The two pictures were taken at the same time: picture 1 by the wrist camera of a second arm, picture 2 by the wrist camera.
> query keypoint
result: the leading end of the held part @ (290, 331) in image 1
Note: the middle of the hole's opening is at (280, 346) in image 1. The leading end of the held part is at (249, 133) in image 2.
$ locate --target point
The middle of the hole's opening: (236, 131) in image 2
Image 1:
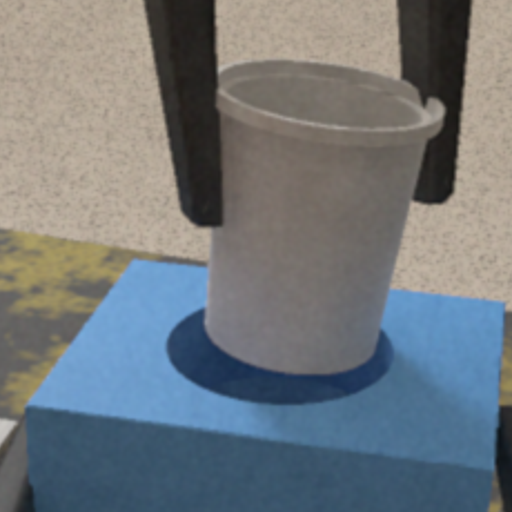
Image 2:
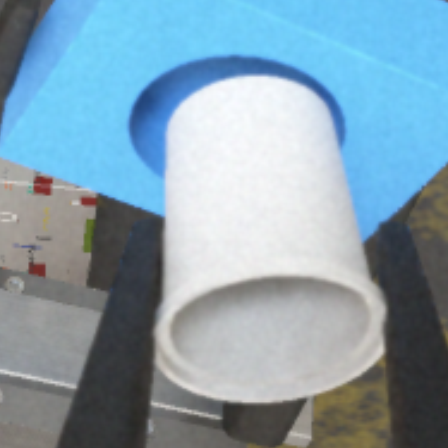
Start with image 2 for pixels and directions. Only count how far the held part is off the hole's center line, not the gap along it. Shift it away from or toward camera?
Away

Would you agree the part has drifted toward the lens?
Yes

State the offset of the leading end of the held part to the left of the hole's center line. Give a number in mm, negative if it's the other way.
-2

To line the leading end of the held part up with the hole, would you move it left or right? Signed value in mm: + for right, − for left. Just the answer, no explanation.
-2
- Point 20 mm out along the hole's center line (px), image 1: (284, 217)
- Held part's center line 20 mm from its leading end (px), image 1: (309, 204)
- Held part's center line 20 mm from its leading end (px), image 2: (261, 241)
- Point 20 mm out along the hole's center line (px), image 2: (233, 237)
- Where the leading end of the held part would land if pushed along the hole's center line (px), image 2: (250, 126)
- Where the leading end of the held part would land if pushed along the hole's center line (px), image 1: (290, 340)
